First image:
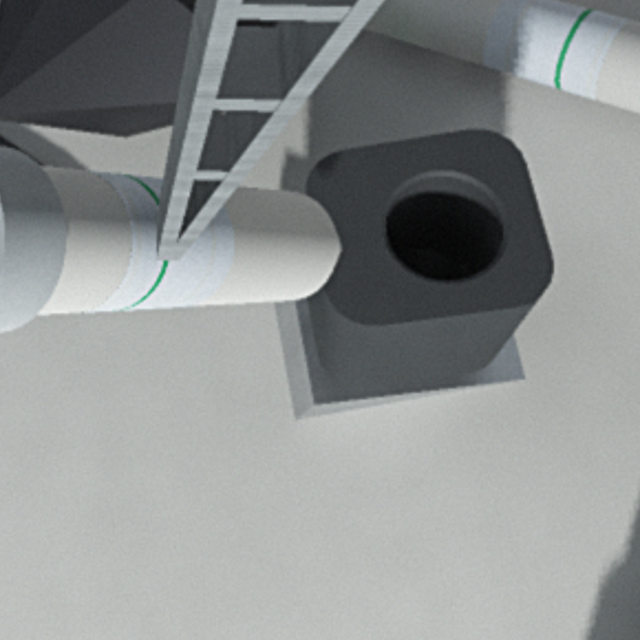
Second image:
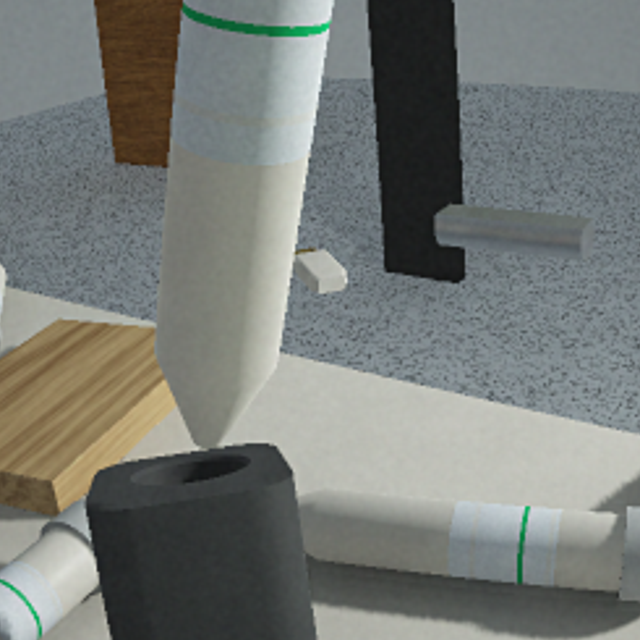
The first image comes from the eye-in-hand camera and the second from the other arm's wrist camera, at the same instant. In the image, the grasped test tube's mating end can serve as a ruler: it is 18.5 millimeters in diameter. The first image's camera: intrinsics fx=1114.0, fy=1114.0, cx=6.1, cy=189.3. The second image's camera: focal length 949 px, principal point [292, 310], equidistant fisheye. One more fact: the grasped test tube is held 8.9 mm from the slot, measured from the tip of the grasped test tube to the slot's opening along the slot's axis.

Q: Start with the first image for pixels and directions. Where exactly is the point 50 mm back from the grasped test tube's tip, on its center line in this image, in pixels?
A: [180, 243]
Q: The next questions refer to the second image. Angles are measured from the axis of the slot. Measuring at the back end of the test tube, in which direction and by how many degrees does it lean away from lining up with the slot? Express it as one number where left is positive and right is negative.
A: -11.1°
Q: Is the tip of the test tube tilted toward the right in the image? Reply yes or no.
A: no
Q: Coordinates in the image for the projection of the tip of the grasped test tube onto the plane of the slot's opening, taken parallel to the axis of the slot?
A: [215, 493]
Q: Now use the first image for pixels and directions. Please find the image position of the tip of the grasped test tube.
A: [329, 246]
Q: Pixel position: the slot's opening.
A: [444, 226]
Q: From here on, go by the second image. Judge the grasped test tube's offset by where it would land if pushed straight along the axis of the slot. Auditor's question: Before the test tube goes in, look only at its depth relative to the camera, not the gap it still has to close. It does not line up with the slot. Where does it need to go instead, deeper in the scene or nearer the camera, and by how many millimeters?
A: Deeper in the scene, 21.8 mm
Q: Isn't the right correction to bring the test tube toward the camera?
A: No
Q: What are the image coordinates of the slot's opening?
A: [190, 469]
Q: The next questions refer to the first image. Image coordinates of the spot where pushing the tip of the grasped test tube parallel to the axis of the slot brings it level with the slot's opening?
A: [327, 261]
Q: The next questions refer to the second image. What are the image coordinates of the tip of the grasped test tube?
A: [207, 439]
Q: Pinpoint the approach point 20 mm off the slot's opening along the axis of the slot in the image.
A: [173, 360]
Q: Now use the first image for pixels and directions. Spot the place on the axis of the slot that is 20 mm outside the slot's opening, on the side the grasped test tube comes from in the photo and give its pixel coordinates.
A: [459, 187]
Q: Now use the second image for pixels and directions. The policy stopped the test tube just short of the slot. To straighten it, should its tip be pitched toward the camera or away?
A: Its tip should be pitched toward the camera.
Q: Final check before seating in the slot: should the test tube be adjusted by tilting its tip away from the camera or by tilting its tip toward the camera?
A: It should be adjusted by tilting its tip 29.8° toward the camera.
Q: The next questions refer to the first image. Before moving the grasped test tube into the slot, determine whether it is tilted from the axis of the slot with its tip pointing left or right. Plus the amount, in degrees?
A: Right, 21.7°
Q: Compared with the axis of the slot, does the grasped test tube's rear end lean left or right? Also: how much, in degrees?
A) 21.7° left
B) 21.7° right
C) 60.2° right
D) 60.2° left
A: A
